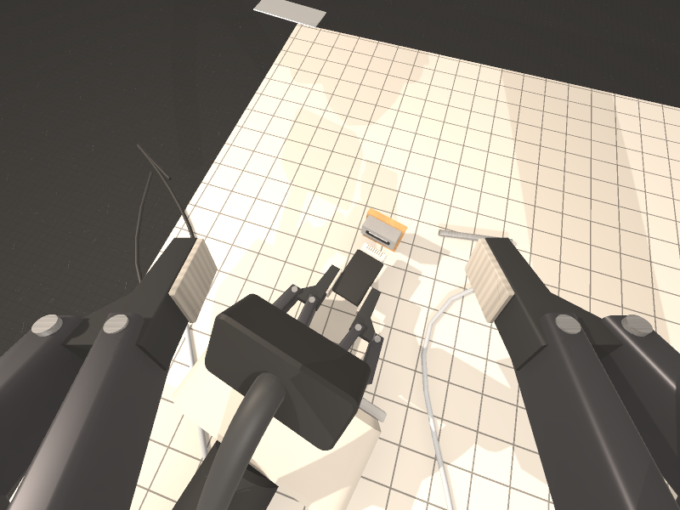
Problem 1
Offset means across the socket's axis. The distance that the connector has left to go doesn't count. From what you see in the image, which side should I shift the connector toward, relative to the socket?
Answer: The left
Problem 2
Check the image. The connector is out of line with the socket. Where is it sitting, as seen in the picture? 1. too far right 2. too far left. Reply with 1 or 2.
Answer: 1
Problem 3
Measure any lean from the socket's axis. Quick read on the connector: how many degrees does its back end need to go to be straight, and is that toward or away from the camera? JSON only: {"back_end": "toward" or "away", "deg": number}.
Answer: {"back_end": "toward", "deg": 4}
